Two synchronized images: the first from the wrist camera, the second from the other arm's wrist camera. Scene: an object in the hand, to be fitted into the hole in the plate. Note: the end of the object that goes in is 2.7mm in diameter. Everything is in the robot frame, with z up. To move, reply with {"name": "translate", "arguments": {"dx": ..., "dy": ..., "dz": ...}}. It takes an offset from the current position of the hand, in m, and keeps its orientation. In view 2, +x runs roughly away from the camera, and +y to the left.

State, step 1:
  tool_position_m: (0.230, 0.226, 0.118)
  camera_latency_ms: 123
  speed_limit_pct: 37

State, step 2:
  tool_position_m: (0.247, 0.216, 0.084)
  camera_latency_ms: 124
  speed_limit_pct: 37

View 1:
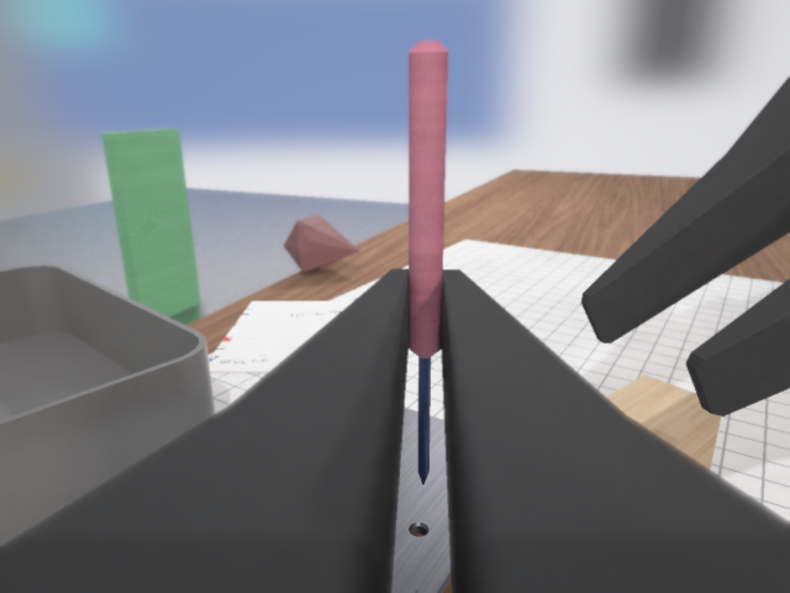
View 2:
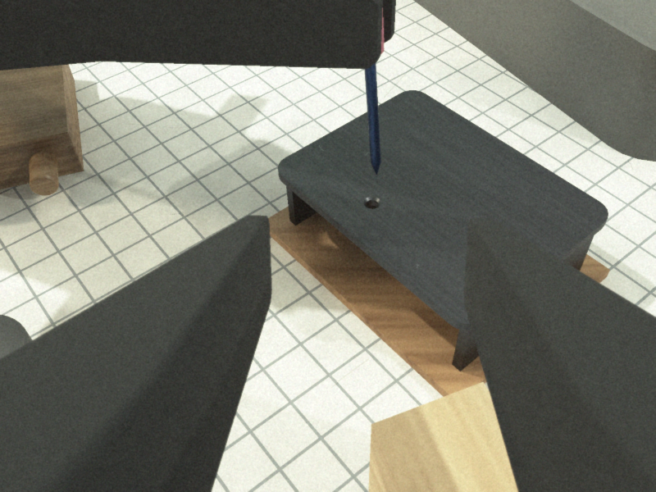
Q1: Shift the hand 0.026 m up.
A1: {"name": "translate", "arguments": {"dx": 0.000, "dy": 0.000, "dz": 0.026}}

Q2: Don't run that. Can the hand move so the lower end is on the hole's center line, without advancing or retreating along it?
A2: {"name": "translate", "arguments": {"dx": 0.001, "dy": 0.001, "dz": 0.000}}

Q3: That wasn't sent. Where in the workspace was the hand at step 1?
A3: (0.230, 0.226, 0.118)
